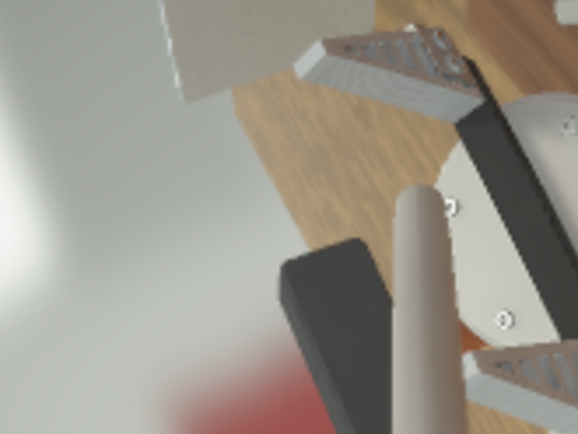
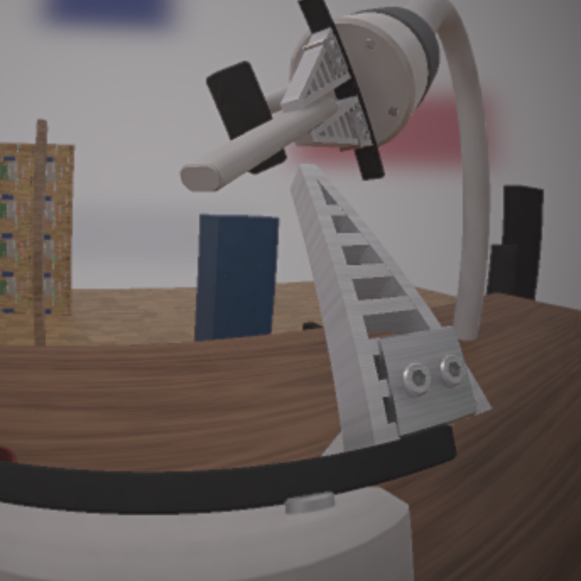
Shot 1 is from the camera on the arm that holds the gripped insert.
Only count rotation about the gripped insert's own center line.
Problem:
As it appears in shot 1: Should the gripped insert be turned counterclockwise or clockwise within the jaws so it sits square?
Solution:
Clockwise
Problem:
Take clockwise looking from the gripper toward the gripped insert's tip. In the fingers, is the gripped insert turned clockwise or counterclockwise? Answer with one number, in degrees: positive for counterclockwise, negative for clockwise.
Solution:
+8
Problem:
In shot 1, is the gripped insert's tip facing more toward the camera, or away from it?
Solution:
Away
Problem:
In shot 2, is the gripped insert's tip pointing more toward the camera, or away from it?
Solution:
Toward
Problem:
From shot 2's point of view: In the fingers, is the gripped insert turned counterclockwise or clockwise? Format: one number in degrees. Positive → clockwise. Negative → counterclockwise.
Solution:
+8
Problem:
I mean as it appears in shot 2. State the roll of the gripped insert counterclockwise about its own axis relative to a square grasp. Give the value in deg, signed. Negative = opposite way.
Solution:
-8
